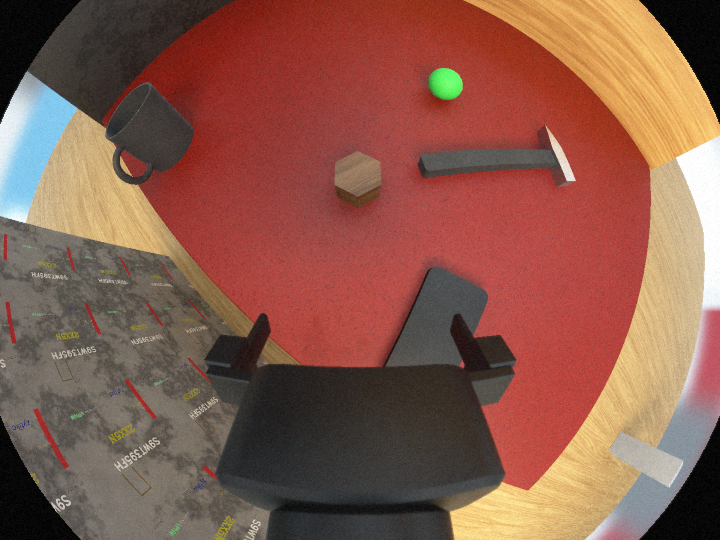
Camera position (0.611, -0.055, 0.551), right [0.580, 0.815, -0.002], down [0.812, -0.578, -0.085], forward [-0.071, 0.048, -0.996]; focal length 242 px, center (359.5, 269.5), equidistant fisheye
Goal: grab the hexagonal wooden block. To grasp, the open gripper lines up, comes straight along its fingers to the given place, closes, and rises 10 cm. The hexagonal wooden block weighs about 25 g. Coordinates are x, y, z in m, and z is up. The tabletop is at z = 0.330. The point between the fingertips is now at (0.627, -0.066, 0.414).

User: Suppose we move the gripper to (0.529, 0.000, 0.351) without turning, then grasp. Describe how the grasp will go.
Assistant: It's held firmly, and lifts cleanly.

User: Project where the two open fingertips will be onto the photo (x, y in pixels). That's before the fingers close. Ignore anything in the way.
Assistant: (299, 181) and (416, 181)
